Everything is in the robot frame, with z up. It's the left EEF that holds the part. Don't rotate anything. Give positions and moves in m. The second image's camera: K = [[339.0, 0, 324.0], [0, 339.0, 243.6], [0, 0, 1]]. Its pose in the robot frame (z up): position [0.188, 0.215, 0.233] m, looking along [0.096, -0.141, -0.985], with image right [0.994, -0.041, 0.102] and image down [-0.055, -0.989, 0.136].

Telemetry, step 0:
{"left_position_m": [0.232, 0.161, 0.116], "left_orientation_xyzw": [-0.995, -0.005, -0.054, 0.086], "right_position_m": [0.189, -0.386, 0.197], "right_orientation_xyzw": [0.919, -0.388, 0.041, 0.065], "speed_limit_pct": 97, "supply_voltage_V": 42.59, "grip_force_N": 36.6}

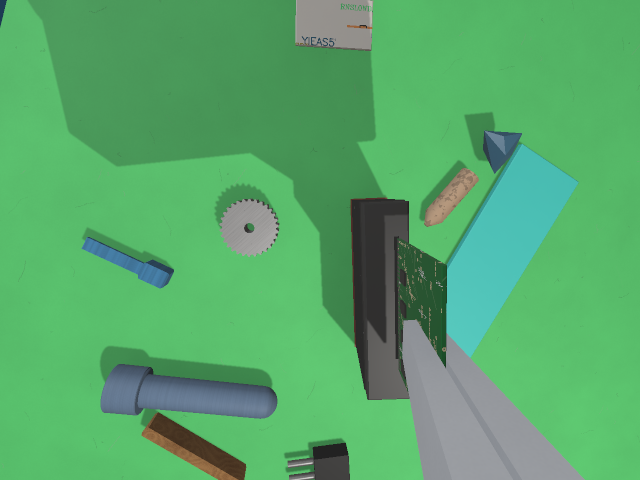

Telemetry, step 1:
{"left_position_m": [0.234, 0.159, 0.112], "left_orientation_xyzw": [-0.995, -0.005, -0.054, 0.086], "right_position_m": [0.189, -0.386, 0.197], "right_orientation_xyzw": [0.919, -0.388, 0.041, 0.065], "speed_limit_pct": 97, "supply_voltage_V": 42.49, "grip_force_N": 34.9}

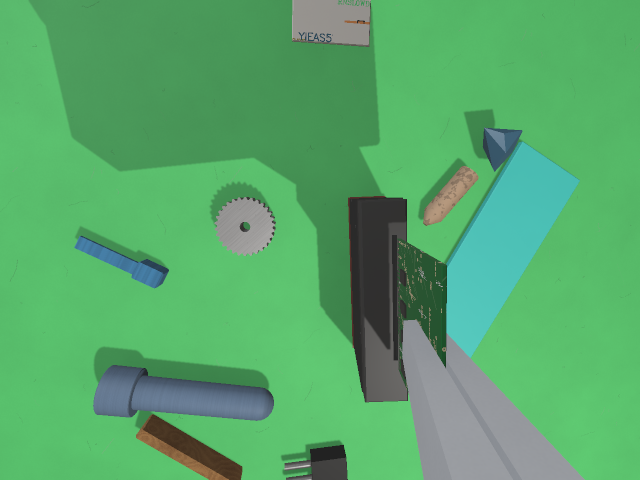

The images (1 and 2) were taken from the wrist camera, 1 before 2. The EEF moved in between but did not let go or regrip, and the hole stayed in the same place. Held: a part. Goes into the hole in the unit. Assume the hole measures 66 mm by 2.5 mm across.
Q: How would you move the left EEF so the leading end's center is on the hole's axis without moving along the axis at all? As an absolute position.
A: [0.234, 0.159, 0.112]

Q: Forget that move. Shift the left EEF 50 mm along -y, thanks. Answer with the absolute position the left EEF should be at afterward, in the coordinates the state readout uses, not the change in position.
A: [0.234, 0.109, 0.112]
